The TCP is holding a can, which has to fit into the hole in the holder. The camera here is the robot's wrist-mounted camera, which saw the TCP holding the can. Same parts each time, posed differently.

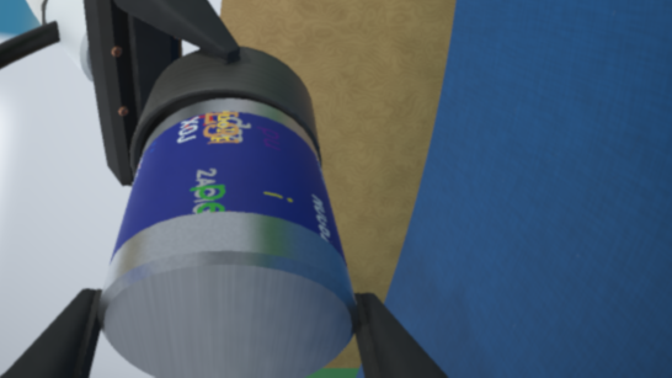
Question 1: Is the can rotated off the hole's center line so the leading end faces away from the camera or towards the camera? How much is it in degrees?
5° away
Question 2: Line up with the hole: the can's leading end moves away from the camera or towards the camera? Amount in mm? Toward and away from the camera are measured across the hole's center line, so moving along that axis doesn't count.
3.0 mm away
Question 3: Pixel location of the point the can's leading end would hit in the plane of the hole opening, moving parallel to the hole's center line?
(230, 165)

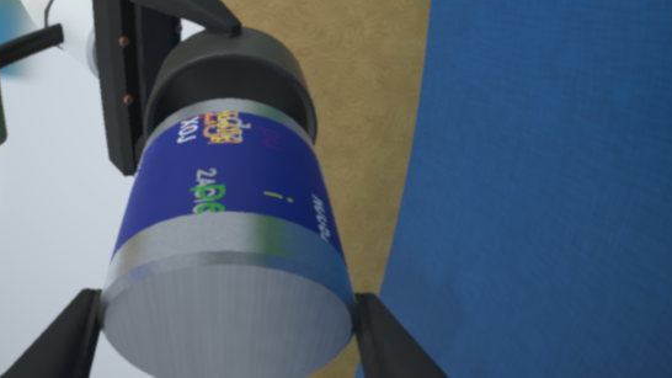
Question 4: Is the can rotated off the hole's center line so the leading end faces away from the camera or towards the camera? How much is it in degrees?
0°
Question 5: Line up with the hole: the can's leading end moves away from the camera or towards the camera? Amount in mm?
0.0 mm
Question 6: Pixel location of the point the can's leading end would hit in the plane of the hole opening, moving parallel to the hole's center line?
(230, 134)
